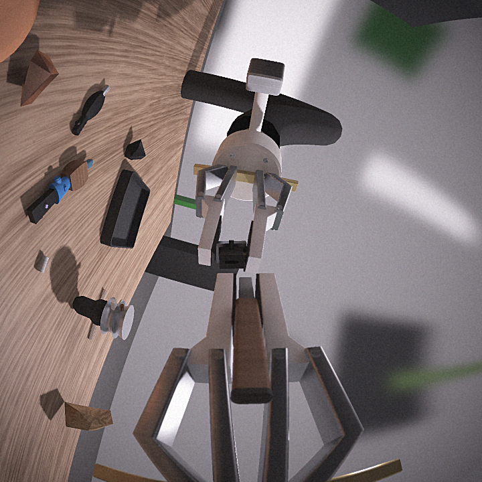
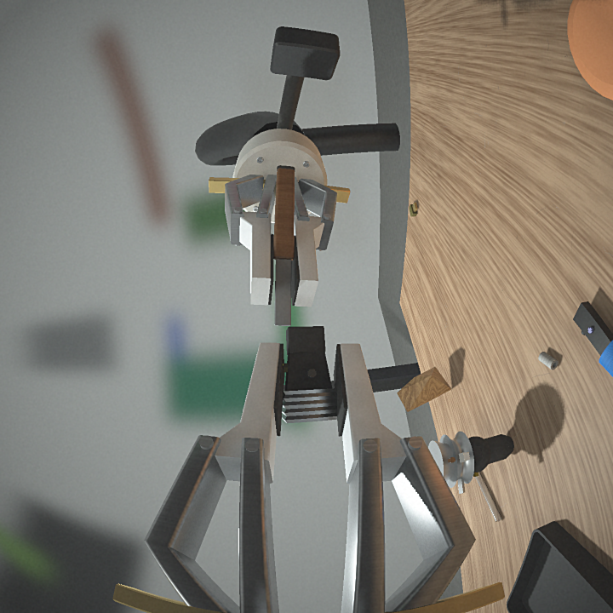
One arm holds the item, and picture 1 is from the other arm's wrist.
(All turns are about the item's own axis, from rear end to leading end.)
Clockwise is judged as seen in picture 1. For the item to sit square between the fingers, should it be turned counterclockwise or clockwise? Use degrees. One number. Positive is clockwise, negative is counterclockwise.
10

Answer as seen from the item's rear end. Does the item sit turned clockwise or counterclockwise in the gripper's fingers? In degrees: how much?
clockwise, 10 deg
